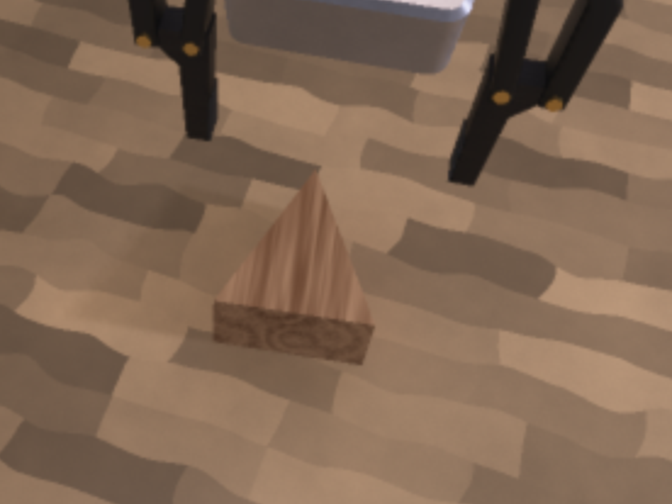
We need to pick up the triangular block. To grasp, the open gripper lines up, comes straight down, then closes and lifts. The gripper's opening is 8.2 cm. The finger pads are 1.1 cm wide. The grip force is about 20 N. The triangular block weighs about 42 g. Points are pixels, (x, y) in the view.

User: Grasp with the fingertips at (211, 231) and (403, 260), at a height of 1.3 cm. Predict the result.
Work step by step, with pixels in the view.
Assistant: Way in: clear.
The fingers overlap it by 1.9 cm from their tips.
Width at the pads: 2.6 cm
Once gripped, the pads press on it about 25° from head-on.
Weight: about 42 g
Center of mass: (297, 283), 2.2 cm horizontally from the middle of where it's gripped
The pads can hold that.
Answer: It's held firmly, and lifts cleanly.
